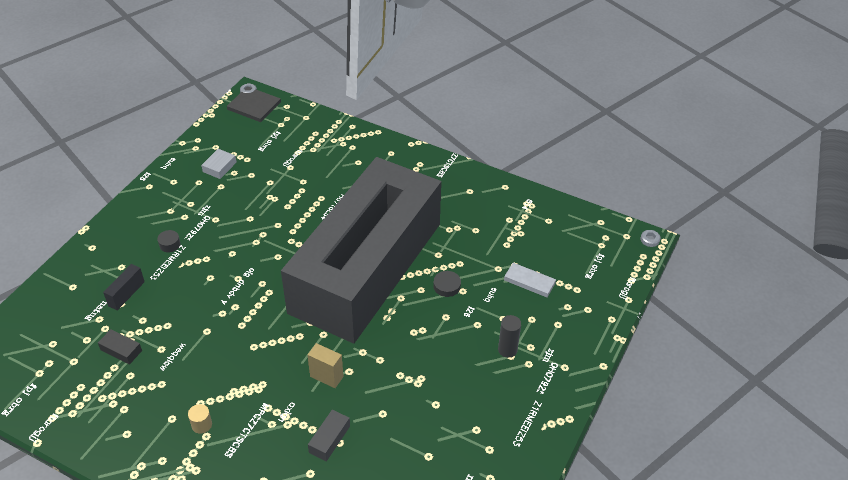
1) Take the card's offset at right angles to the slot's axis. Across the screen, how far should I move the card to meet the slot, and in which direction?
5.0 mm to the left
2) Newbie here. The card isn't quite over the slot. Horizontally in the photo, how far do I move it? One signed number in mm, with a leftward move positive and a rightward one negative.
+5.0 mm
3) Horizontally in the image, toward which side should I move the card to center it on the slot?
The left.
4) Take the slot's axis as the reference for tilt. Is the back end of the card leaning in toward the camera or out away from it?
toward
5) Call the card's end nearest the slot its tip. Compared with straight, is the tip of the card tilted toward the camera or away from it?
The tip is tilted 9° away from the camera.
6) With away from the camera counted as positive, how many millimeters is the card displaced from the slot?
4.3 mm
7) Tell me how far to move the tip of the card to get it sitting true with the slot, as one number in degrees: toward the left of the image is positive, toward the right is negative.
-3°
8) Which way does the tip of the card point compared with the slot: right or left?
Left
